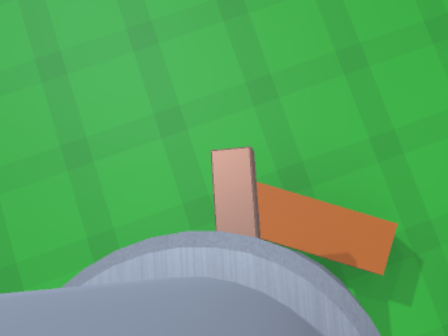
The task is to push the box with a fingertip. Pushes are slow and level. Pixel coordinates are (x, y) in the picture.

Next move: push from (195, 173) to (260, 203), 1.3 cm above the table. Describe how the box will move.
It slides along with almost no turn.
